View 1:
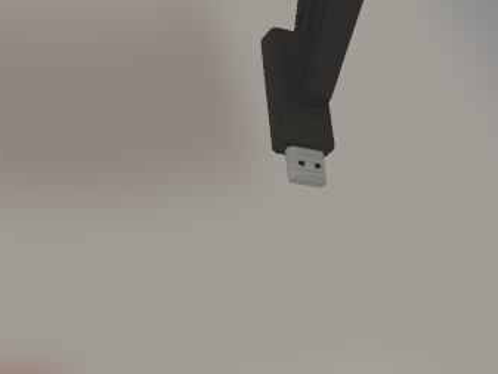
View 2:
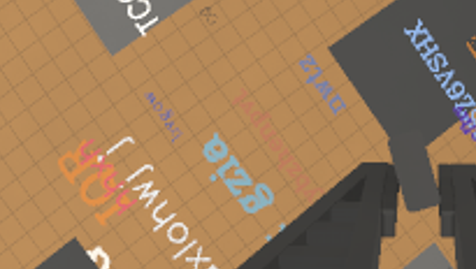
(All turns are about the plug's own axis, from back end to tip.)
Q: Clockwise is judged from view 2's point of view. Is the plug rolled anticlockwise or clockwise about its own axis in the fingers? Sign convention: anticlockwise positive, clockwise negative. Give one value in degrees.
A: 17

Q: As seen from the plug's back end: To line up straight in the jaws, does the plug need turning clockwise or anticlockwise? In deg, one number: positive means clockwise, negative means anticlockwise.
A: 17

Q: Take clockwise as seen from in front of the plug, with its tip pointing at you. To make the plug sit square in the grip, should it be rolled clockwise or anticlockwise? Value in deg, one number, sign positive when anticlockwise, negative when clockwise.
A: 17

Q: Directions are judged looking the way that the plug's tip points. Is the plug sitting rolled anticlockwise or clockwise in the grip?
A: anticlockwise
